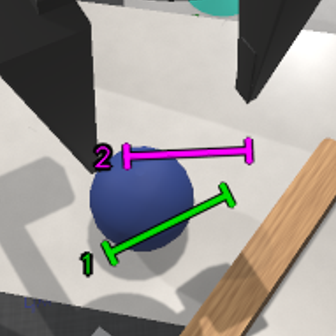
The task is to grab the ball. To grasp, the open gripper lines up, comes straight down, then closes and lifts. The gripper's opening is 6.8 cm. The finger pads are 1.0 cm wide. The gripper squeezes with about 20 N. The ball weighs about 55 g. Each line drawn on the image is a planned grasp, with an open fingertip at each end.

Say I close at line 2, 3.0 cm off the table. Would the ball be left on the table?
Yes.
